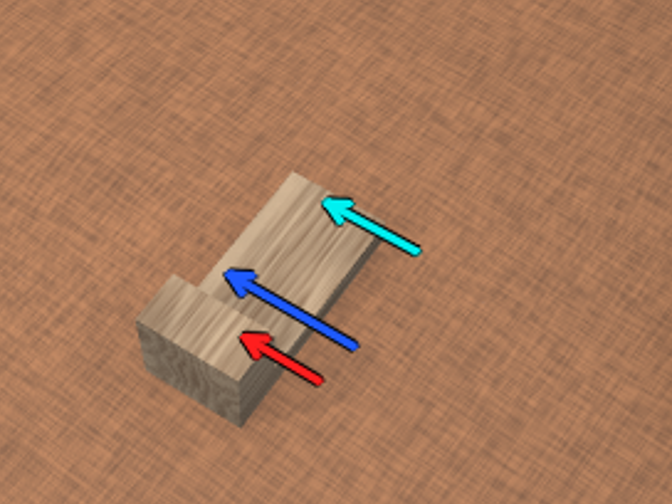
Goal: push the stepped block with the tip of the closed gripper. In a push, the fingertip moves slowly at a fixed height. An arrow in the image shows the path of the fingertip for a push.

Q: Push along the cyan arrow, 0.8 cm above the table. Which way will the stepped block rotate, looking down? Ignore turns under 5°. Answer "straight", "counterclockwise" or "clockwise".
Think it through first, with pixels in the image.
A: The push goes from (416, 251) to (327, 203).
In the image, it goes mostly left.
The center of mass is at (249, 310). Projected to the push's height, it's at (249, 317).
The push's line passes above the center of mass.
Pushing left, above the center of mass, turns it counterclockwise.
Answer: counterclockwise
